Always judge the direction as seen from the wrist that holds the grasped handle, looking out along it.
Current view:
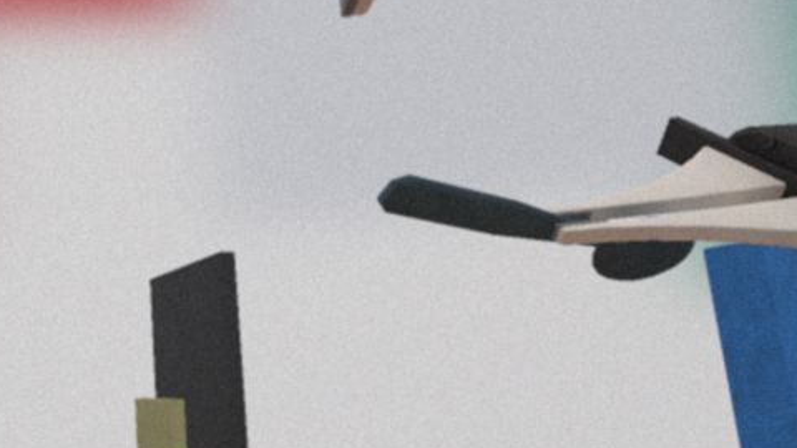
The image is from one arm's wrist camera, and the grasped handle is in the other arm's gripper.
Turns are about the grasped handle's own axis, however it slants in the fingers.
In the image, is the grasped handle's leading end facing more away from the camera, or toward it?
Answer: Toward
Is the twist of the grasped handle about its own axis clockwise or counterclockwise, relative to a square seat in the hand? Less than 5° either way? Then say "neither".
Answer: Counterclockwise
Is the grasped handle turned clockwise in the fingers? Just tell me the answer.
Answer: No
